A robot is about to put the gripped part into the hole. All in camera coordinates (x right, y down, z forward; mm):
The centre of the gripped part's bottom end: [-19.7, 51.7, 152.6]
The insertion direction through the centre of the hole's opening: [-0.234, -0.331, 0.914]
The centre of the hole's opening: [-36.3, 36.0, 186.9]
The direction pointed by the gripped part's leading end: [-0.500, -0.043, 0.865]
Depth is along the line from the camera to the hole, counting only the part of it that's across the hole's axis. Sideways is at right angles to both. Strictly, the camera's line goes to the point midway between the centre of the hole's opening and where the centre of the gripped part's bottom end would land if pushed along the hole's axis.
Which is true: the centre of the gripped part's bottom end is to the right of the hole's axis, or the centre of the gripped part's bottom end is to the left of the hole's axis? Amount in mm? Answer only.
right, 7.2 mm

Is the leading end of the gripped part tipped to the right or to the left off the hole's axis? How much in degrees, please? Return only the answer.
left, 18°

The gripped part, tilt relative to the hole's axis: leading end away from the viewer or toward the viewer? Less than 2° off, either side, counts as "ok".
away

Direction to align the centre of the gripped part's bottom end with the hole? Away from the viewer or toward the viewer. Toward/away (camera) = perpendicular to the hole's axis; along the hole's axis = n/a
toward
